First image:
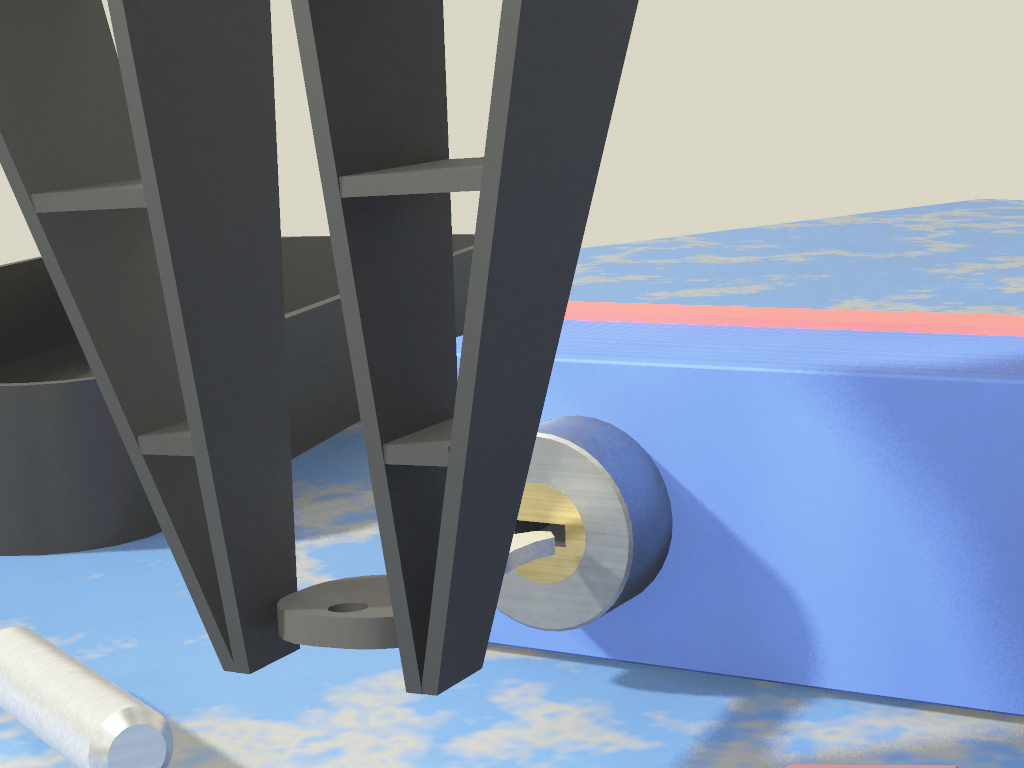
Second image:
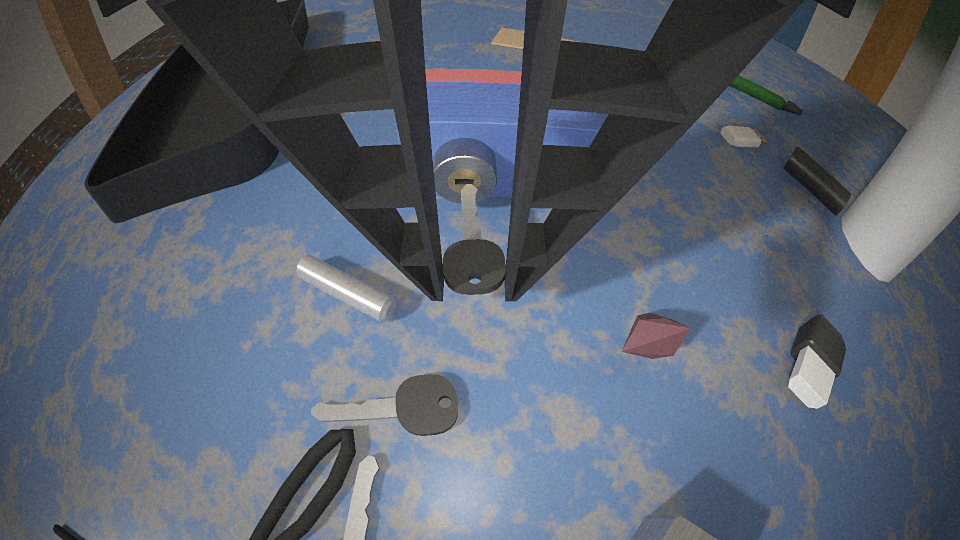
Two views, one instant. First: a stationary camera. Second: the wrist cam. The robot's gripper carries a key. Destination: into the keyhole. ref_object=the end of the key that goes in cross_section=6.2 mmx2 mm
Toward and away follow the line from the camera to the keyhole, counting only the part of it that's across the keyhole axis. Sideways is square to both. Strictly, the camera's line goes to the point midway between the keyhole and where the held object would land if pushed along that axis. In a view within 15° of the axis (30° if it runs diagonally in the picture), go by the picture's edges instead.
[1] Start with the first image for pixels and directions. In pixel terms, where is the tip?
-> (544, 539)

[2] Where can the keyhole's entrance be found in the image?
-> (539, 533)

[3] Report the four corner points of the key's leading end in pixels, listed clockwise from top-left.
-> (536, 530), (550, 531), (551, 548), (537, 548)

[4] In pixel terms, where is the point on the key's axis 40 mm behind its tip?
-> (360, 618)

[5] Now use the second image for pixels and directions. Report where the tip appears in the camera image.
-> (469, 186)

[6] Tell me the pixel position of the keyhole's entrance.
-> (464, 181)

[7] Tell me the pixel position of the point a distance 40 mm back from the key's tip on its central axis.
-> (474, 275)

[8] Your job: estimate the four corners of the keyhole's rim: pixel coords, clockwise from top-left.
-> (454, 178), (473, 179), (473, 184), (454, 184)

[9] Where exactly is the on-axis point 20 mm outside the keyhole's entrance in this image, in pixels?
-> (463, 222)

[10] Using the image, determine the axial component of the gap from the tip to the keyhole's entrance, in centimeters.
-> 0.23 cm

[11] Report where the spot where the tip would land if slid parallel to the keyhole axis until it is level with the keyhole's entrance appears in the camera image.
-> (469, 181)

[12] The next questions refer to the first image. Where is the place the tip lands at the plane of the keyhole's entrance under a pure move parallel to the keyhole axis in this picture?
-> (553, 535)

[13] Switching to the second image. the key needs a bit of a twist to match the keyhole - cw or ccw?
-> cw

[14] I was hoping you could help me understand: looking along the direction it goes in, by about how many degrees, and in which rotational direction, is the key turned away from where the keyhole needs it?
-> 2° counterclockwise

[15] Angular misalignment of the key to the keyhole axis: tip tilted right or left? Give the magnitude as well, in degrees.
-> left, 2°

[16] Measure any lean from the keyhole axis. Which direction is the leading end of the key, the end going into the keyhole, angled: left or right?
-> left

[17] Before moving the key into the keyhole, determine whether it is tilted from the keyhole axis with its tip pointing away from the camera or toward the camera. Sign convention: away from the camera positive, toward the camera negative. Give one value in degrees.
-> 3

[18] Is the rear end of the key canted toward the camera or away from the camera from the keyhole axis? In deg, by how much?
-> toward, 3°

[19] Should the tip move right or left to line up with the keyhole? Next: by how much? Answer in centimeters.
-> left, 0.18 cm

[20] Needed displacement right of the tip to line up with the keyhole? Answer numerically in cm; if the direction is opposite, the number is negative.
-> -0.18
